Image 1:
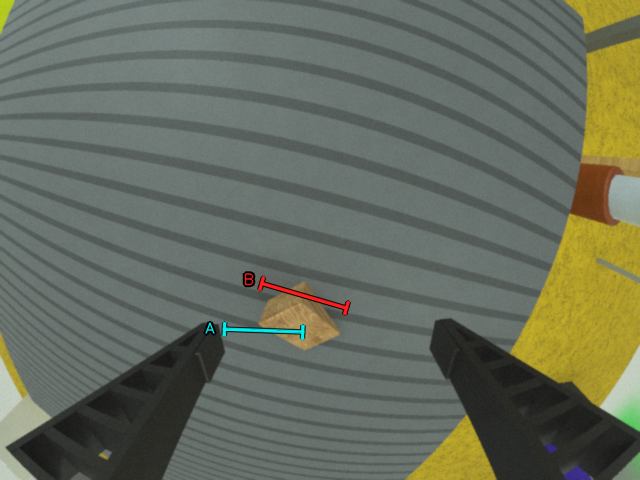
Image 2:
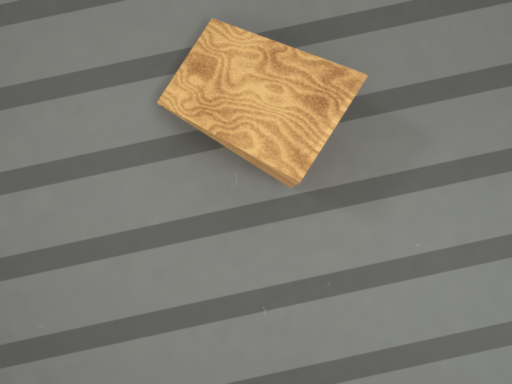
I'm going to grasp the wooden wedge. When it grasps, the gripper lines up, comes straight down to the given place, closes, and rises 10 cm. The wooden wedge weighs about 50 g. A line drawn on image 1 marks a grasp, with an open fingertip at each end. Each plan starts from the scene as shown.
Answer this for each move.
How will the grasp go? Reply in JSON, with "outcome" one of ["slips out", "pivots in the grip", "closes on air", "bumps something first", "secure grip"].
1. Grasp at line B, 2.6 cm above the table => {"outcome": "slips out"}
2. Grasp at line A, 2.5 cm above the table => {"outcome": "bumps something first"}
